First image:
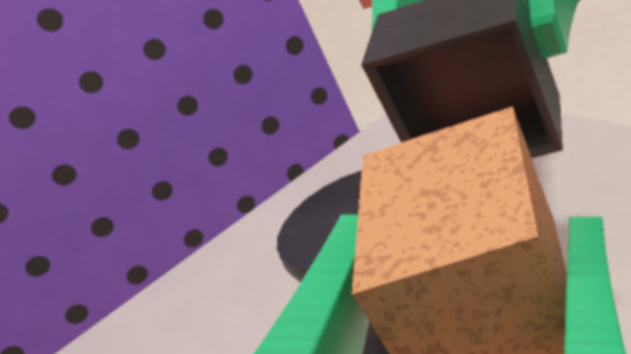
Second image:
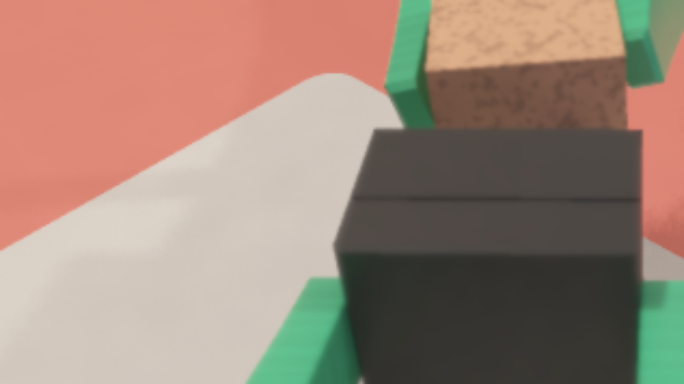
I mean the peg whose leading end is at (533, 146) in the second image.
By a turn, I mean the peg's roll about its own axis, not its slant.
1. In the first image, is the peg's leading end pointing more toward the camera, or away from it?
away

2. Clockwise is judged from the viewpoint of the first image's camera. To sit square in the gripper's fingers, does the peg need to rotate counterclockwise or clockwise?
clockwise
